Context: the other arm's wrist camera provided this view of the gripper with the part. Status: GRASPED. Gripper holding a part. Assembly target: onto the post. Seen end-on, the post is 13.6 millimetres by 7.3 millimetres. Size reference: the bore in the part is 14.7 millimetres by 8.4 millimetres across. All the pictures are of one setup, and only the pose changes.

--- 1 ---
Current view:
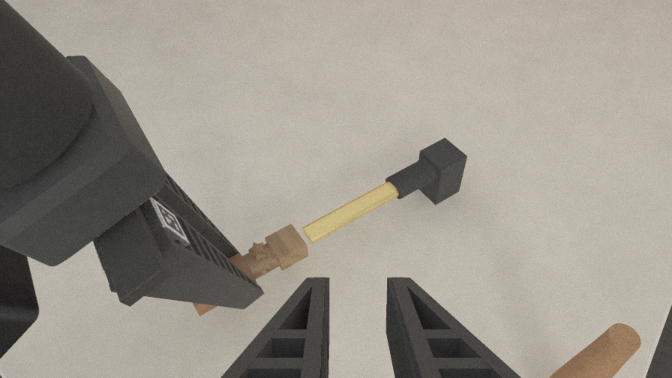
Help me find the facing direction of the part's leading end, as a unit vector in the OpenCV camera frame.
[0.84, -0.44, 0.32]

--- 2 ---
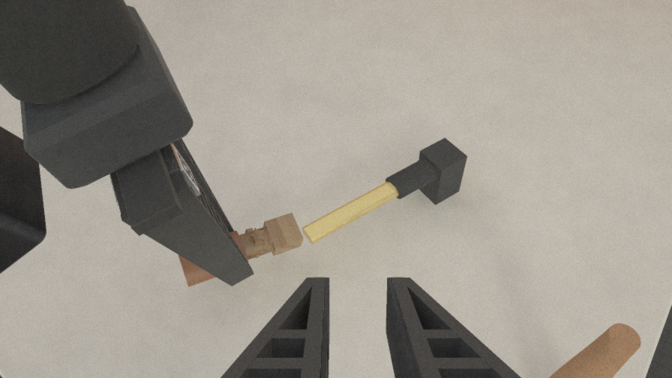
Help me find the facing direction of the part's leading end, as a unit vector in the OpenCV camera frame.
[0.89, -0.28, 0.37]

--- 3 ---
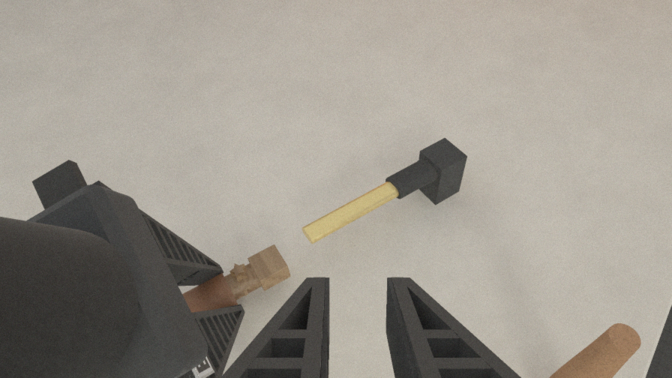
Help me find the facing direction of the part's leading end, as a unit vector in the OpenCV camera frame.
[0.85, -0.43, 0.28]

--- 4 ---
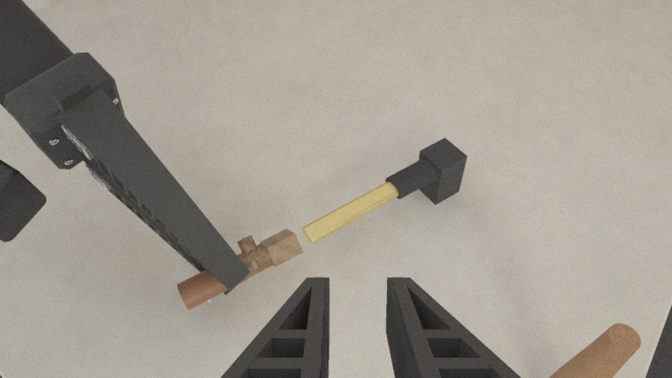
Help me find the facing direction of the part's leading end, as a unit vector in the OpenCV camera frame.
[0.86, -0.42, 0.31]

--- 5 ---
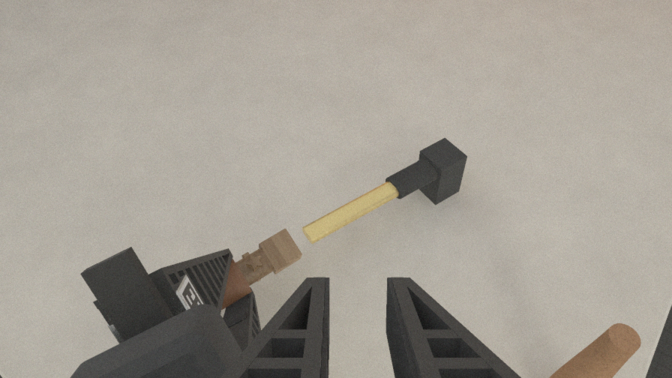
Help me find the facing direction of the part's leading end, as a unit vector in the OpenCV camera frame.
[0.82, -0.48, 0.32]

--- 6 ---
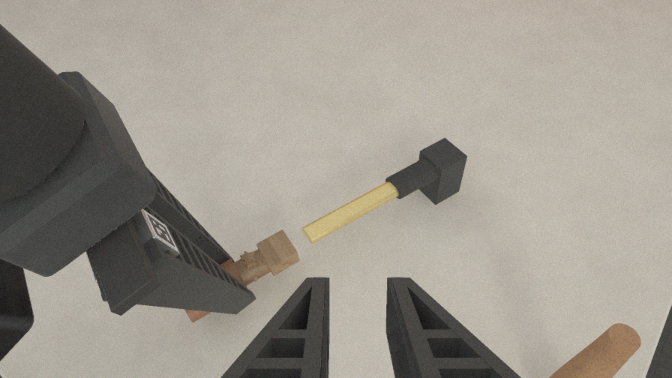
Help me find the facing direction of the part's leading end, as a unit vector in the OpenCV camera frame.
[0.84, -0.46, 0.27]

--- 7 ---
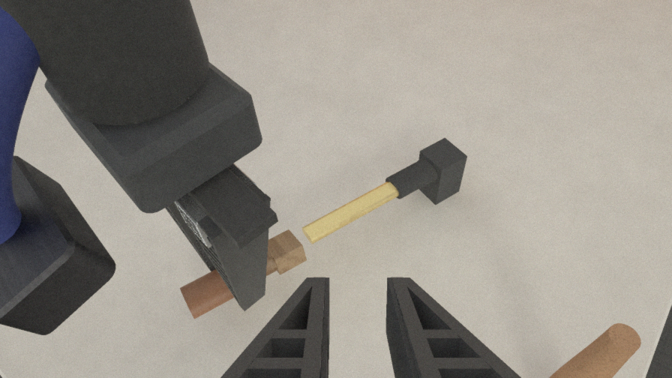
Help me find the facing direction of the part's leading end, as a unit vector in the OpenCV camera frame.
[0.84, -0.42, 0.33]

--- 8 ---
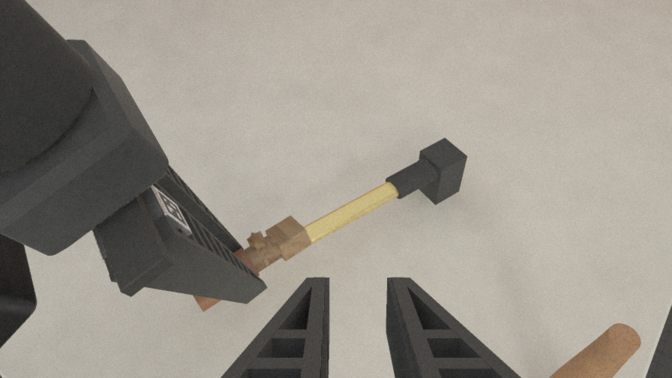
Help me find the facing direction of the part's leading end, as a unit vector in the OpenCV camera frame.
[0.80, -0.49, 0.33]
